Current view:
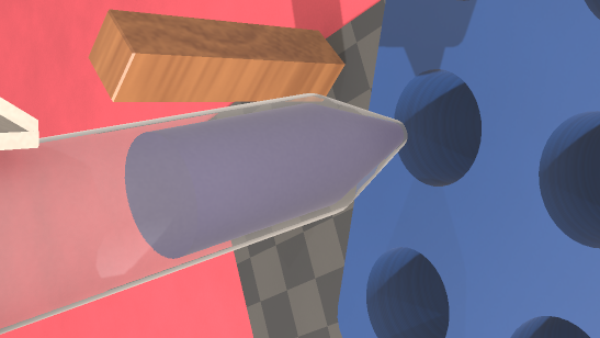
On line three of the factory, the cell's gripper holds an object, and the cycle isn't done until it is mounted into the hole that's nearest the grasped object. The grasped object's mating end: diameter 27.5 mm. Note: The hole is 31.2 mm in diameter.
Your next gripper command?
Tilt the object's back end 8° toward the top of the picture, pivoting on its tip. Shift the object 2.0 mm toward the viewer. Then slide it straight in.
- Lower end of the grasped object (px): (397, 133)
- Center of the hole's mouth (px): (435, 127)
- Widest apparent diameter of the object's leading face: 27 px
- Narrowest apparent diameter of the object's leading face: 19 px
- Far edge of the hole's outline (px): (393, 130)
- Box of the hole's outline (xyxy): [393, 69, 481, 186]
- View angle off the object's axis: 46°
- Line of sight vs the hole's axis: 42°
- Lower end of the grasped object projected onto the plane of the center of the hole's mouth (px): (430, 131)
